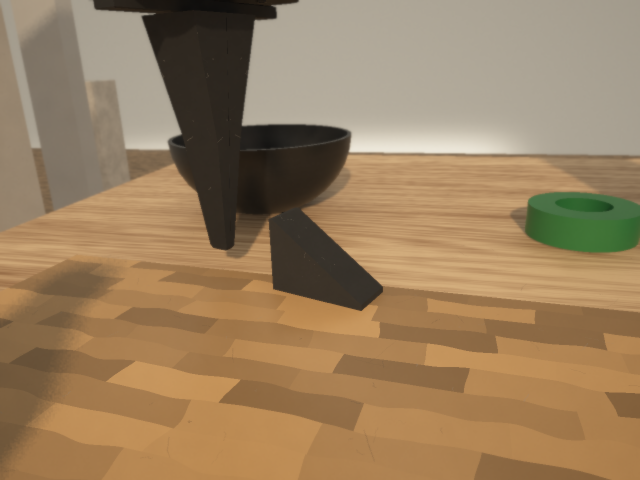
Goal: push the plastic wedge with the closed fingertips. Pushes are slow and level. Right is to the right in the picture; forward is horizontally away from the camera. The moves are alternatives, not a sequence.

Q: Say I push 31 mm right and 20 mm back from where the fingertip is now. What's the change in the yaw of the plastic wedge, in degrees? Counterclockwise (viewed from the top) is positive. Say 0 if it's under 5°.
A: 9

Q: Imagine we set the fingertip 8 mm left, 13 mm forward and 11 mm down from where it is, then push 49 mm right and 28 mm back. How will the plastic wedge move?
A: It slides along with almost no turn.

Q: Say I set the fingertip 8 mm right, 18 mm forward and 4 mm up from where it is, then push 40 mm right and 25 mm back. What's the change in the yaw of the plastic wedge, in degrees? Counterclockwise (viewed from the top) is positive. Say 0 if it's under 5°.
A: -18

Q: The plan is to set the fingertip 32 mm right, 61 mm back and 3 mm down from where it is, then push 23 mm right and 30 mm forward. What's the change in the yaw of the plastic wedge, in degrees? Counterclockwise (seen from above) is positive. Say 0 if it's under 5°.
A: 17

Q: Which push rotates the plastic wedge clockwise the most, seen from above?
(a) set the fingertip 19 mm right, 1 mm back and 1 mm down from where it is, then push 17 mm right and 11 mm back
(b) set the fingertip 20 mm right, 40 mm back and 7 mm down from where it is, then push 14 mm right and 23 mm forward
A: (b)

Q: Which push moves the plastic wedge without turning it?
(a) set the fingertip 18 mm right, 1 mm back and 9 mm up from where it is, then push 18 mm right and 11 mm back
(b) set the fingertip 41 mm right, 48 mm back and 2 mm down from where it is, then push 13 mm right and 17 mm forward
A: (a)

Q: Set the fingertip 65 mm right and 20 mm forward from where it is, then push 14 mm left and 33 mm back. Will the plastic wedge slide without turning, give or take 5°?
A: Yes.

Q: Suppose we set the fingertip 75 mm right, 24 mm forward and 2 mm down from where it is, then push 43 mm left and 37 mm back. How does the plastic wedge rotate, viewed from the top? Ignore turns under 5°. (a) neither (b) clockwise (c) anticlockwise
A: c

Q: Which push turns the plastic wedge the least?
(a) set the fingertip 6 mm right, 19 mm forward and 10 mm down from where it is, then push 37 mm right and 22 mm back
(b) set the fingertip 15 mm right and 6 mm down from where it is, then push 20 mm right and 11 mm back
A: (b)
